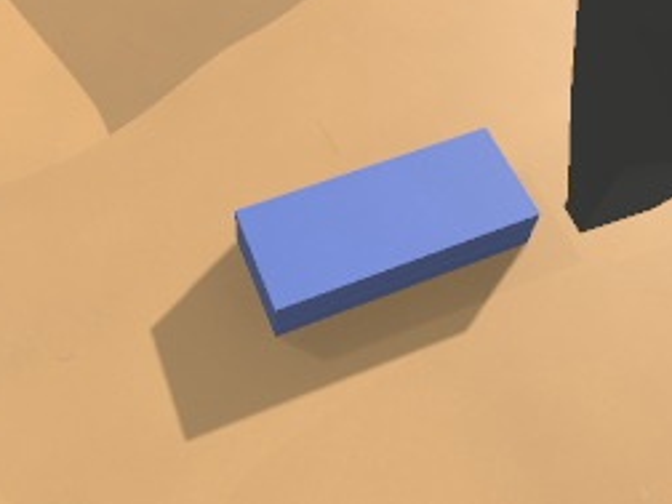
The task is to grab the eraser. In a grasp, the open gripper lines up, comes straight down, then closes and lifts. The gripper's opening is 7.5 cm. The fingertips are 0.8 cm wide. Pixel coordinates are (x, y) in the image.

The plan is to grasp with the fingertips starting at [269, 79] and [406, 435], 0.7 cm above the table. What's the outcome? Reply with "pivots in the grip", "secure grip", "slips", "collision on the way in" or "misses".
secure grip
